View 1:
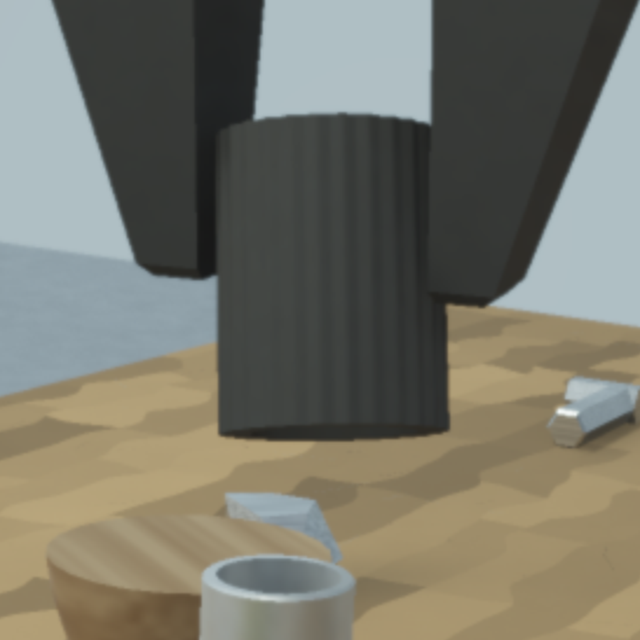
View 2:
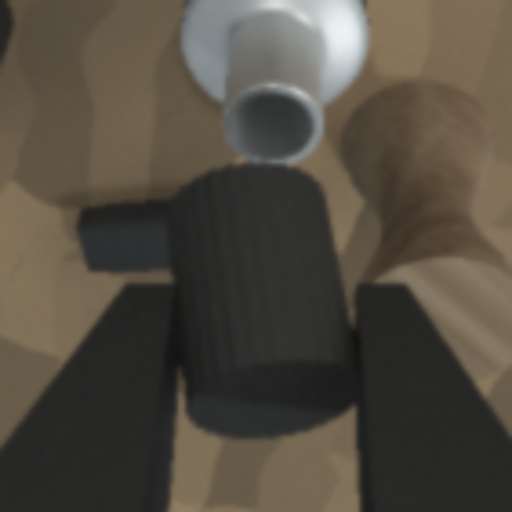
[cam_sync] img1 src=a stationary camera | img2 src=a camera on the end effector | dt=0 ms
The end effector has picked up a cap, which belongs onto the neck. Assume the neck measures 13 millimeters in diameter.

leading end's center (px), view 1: (334, 433)
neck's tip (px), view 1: (278, 575)
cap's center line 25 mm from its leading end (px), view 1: (329, 146)
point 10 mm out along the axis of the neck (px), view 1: (283, 461)
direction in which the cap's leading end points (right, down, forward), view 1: [0.02, 0.99, -0.16]
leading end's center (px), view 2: (246, 210)
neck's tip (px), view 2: (272, 127)
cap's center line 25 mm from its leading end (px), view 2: (274, 394)
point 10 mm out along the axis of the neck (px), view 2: (271, 175)
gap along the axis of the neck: 12.0 mm
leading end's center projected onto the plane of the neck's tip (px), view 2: (249, 151)
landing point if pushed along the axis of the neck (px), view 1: (327, 568)

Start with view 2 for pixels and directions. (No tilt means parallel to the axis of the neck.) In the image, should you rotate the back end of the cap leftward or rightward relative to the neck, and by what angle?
Leftward, 9°

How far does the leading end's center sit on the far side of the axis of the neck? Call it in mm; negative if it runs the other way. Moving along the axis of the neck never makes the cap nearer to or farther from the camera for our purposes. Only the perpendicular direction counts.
+4.0

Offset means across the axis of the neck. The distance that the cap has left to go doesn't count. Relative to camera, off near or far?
Far

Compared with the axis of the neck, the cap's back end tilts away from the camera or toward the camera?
away

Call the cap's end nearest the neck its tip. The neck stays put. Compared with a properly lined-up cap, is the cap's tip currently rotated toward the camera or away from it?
The tip is rotated 15° toward the camera.

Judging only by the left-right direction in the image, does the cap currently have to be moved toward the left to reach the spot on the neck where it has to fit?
No

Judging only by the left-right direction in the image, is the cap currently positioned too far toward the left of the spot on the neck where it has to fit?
Yes
